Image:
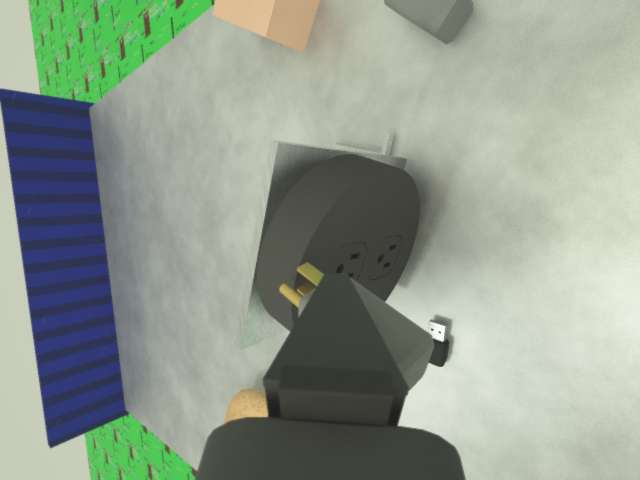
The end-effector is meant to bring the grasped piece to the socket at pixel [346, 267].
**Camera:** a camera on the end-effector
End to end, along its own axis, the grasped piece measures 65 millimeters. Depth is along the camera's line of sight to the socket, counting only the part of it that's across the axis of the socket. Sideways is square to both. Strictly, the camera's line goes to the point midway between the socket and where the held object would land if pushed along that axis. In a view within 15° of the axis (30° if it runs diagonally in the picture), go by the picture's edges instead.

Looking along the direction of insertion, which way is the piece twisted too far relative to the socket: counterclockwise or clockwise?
counterclockwise
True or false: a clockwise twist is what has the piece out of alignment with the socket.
False
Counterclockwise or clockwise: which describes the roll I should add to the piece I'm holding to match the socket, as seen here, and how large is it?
Clockwise, 19.1°.
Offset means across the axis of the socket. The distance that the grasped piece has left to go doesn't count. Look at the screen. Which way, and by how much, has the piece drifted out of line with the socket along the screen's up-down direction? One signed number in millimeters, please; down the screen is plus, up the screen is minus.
+19.8 mm
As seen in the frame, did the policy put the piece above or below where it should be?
Below
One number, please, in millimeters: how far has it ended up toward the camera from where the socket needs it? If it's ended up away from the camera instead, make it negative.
+40.4 mm
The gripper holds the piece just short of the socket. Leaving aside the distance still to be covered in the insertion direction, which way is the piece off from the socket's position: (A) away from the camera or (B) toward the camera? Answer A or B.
B
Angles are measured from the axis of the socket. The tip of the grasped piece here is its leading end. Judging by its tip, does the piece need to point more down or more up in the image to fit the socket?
down
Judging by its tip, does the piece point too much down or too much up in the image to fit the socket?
up
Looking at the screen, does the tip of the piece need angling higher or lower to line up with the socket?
Lower
